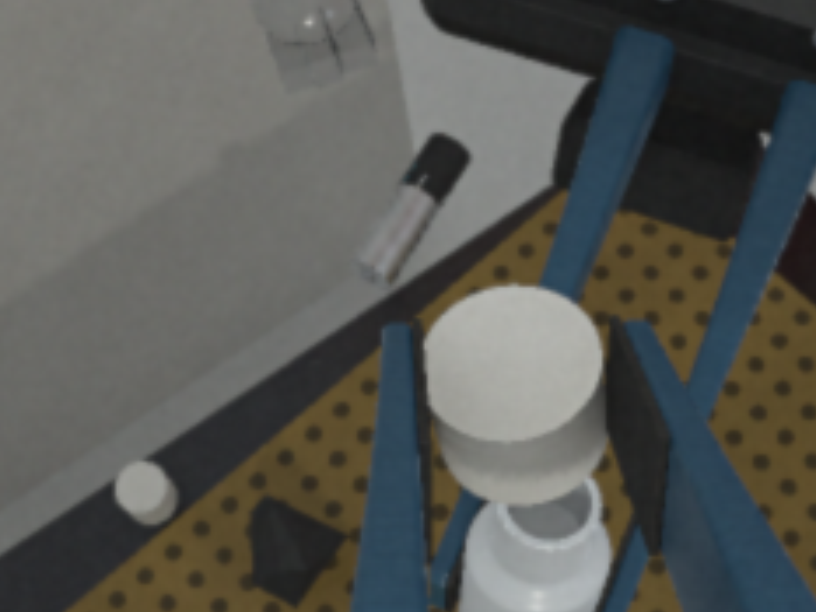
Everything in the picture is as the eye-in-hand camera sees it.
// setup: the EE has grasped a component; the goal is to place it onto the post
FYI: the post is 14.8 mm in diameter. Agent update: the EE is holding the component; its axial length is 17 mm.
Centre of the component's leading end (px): (523, 430)
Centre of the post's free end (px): (549, 501)
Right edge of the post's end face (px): (601, 510)
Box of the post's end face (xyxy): [496, 455, 601, 549]
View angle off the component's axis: 30 degrees
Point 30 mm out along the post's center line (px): (573, 389)
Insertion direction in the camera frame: [-0.04, 0.65, 0.76]
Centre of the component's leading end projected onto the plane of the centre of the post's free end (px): (511, 505)
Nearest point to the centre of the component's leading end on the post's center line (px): (565, 426)
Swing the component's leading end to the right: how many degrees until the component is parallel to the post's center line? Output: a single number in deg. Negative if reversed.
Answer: -10
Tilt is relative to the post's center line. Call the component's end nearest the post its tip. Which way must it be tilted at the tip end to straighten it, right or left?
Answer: left
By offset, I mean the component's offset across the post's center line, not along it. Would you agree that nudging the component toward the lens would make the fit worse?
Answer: Yes
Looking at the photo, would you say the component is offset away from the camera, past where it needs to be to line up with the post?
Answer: No
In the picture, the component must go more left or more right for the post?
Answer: More right
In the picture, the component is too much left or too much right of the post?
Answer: Too much left
